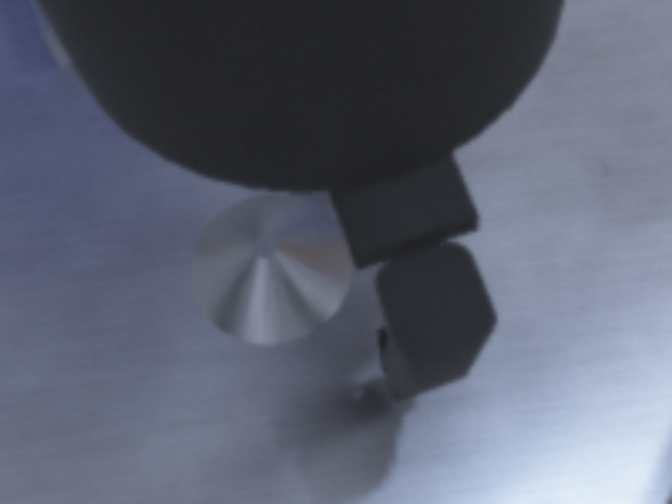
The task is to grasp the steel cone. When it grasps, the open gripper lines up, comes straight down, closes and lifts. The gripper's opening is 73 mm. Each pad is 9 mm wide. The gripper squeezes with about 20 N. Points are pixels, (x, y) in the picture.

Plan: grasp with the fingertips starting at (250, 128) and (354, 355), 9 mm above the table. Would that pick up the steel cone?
No
